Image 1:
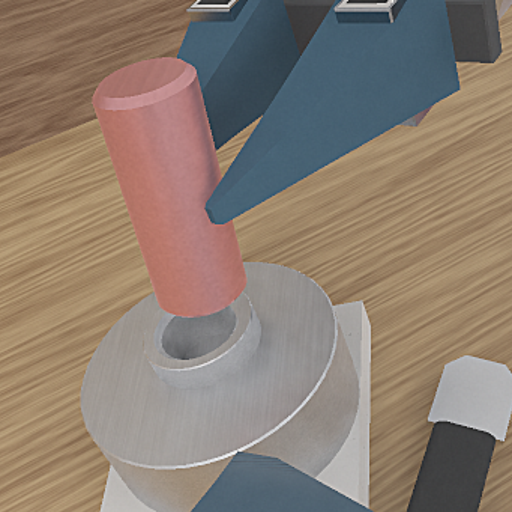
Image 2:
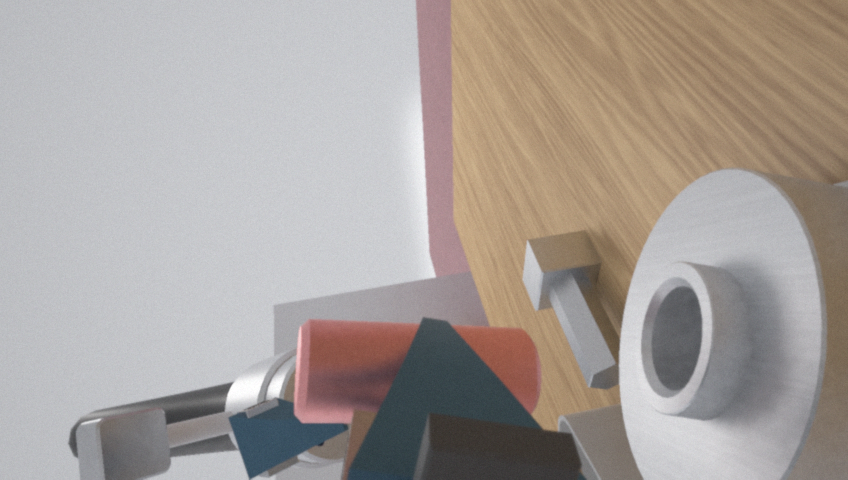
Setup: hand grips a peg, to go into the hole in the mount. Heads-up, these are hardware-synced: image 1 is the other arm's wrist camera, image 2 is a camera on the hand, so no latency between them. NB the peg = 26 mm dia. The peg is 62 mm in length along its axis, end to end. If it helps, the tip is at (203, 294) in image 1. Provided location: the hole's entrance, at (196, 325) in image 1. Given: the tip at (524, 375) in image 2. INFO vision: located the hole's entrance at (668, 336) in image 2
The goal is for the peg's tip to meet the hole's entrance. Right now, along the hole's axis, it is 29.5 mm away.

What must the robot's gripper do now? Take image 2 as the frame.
Tilt the peg's rear end 6° up in the image and 8° away from the camera, pivoting on its tip. Move the peg 15.8 mm up in the image and 21.2 mm towards the camera. Then guide it straight in.
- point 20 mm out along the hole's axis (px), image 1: (172, 280)
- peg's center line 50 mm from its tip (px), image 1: (155, 125)
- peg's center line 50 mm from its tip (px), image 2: (345, 370)
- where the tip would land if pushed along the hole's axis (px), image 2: (626, 390)
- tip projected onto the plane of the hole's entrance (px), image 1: (237, 363)
